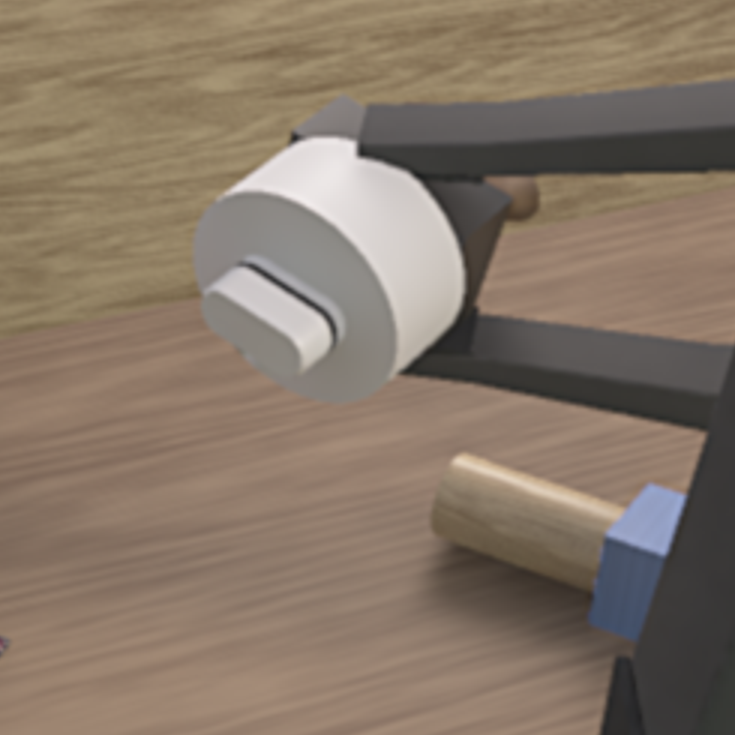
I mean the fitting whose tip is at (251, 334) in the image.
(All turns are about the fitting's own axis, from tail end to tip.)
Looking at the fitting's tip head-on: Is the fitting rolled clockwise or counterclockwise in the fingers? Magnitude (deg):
15° clockwise
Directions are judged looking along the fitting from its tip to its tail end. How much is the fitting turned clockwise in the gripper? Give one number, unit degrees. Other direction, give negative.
15
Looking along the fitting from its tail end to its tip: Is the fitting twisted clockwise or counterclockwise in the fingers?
counterclockwise
